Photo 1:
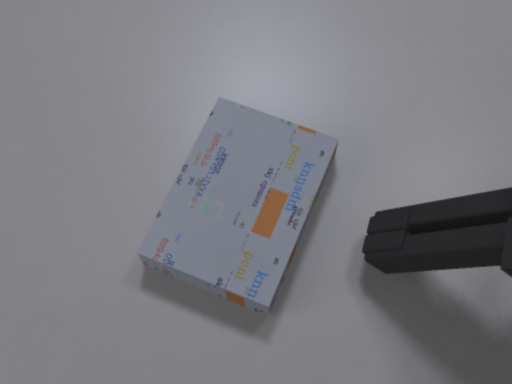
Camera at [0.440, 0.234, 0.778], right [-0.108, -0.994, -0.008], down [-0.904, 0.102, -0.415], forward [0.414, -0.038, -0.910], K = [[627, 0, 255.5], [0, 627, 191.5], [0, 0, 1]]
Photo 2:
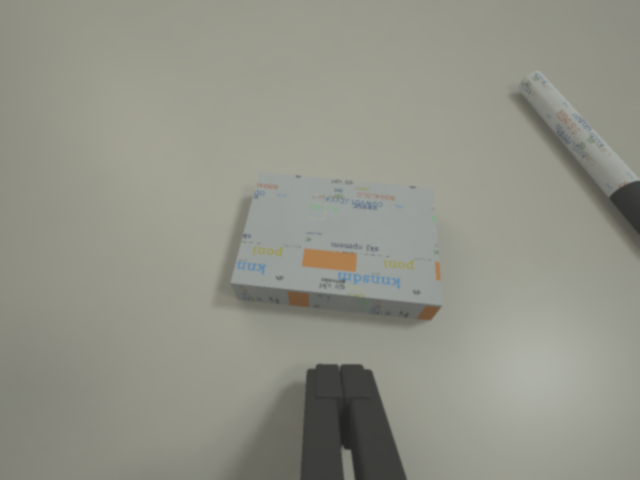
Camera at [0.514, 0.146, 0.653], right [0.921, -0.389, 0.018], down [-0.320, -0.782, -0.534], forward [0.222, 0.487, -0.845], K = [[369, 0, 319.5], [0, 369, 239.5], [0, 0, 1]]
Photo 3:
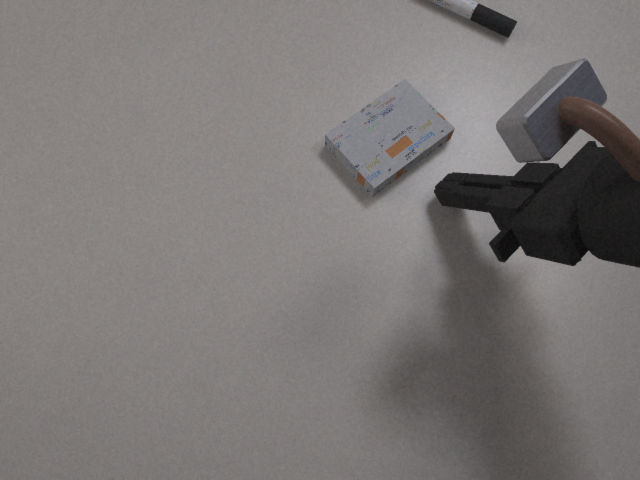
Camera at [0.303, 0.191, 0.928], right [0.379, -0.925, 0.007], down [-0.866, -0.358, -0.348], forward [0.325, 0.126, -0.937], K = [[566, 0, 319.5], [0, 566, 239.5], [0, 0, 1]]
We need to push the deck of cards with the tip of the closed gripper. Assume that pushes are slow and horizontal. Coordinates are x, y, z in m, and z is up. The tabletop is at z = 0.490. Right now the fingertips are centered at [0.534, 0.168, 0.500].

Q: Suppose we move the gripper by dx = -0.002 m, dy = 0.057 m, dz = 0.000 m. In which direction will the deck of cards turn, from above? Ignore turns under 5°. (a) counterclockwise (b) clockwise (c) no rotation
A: b
